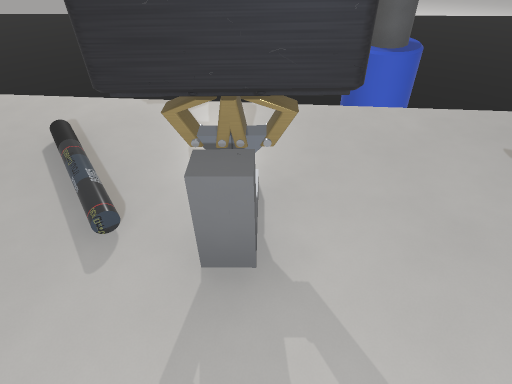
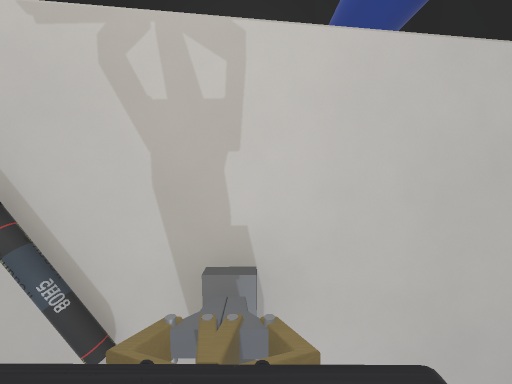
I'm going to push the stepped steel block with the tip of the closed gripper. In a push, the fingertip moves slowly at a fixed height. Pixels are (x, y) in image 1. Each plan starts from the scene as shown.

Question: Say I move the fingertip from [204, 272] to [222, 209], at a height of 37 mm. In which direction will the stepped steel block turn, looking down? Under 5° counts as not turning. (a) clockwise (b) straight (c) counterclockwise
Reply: b

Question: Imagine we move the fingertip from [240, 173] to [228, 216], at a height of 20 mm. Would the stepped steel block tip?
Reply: No.

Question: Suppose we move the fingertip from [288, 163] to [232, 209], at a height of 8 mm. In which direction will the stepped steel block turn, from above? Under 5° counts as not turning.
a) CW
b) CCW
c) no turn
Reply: b
